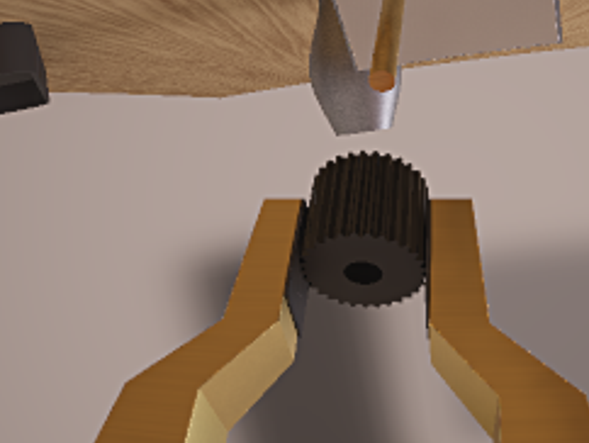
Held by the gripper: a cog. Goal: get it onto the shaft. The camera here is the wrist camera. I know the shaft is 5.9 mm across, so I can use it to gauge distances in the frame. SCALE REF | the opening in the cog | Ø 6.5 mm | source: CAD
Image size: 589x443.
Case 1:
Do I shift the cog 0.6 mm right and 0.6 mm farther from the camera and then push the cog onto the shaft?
Not yet. That move goes the wrong way. Shift the cog 0.6 mm left and 0.6 mm farther from the camera. Then push it straight on.
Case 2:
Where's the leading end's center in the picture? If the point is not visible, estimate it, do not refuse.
(370, 192)
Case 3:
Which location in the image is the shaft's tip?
(381, 81)
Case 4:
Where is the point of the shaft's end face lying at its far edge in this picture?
(380, 92)
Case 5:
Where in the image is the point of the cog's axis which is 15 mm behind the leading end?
(364, 259)
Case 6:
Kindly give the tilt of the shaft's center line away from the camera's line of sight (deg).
37°
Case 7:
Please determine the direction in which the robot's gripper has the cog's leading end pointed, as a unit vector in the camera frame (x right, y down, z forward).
[0.00, -0.76, 0.65]
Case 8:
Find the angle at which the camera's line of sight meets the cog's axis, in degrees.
48°
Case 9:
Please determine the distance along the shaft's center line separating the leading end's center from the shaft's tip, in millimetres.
34.0 mm
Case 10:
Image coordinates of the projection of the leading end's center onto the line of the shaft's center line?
(366, 193)
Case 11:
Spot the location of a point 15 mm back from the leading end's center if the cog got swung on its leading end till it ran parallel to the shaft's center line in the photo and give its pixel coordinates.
(362, 257)
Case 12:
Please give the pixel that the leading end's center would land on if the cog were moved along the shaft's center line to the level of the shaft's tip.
(385, 79)
